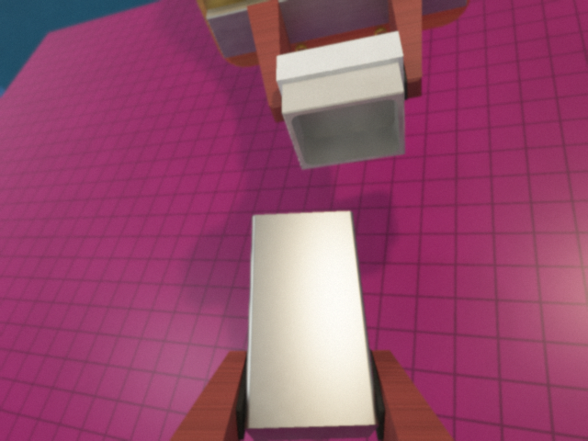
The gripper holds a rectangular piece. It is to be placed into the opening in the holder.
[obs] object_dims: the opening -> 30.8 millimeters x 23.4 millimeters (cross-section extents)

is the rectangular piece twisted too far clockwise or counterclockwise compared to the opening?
clockwise
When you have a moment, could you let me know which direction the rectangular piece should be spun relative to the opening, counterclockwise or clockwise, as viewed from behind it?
Counterclockwise
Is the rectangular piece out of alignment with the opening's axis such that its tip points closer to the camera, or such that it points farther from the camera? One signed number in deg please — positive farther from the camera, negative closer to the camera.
2
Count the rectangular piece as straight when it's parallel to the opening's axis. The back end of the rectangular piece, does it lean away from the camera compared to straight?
No
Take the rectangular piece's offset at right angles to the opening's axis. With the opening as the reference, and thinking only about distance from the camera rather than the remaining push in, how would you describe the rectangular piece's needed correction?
Closer to the camera
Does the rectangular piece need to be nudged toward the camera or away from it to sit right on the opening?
Toward it
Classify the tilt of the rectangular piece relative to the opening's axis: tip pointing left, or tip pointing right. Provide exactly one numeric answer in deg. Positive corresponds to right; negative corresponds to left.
-1
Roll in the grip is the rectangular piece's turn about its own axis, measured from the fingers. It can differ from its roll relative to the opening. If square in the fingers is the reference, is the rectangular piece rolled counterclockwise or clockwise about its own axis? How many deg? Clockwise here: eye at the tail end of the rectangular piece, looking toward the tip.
0°
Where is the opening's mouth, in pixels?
(347, 135)
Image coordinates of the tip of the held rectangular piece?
(303, 233)
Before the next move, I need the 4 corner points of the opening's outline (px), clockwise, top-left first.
(289, 116), (397, 97), (399, 152), (306, 166)
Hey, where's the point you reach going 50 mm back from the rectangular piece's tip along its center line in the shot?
(311, 424)
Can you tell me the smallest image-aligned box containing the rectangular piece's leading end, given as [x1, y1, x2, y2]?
[251, 211, 353, 251]
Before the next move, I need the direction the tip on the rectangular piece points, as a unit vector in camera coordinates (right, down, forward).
[-0.02, -0.83, 0.56]
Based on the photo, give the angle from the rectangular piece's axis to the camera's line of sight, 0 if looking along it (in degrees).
58°
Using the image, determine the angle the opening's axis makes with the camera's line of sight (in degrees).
48°
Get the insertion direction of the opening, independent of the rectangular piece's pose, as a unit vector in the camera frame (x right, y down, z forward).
[0.00, -0.85, 0.52]
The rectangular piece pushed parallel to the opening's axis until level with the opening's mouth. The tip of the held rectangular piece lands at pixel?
(302, 153)
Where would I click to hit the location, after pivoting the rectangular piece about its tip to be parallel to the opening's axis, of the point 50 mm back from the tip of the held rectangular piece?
(306, 425)
